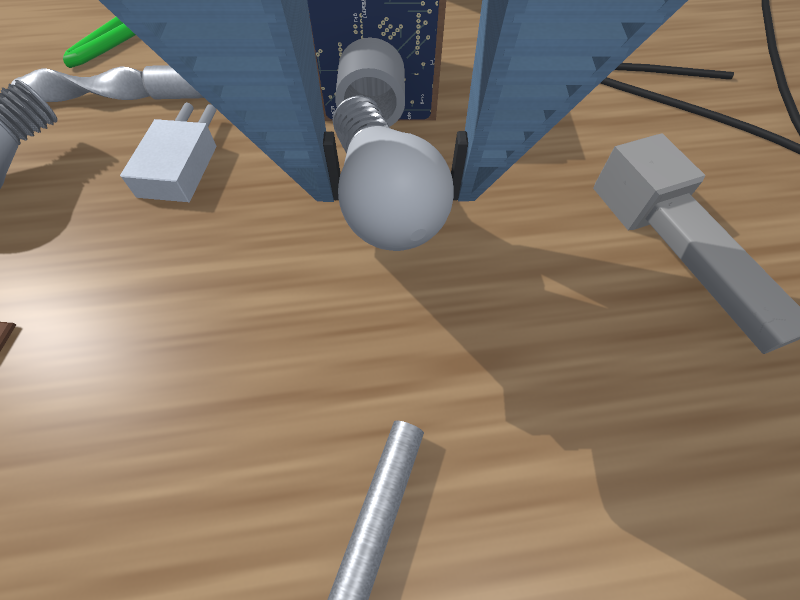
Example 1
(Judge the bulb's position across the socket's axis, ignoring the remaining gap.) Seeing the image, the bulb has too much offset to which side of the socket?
The left
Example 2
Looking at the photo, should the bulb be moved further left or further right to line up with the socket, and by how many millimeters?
Further right, 4.1 mm
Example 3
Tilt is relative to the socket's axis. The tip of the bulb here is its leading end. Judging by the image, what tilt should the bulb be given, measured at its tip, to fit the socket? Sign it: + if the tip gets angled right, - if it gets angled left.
21°
